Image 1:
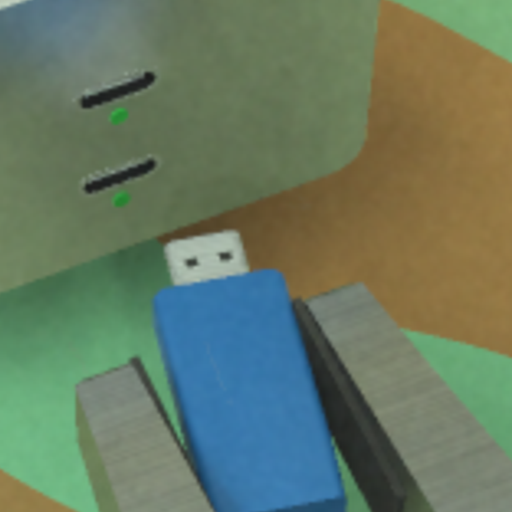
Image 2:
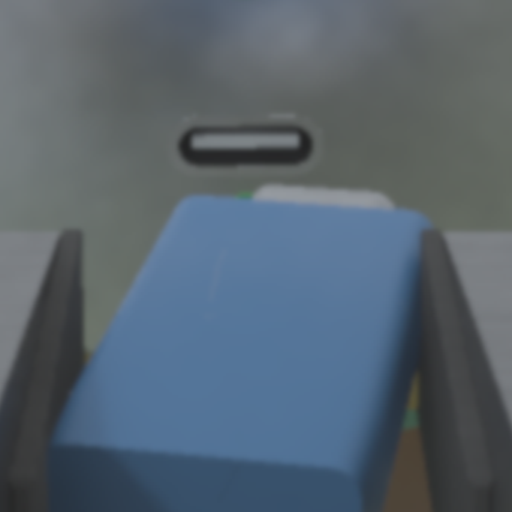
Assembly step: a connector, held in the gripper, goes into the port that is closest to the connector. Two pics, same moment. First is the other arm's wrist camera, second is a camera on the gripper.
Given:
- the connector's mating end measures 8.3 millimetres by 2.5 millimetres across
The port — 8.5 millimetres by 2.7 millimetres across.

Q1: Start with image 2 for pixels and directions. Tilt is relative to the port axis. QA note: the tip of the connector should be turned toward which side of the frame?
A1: Left
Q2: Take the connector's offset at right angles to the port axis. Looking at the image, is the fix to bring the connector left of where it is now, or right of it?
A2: The fix is to bring it left.
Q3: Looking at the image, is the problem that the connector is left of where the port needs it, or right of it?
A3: It's right of it.
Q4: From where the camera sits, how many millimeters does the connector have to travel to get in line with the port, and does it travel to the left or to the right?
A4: 5 mm, to the left
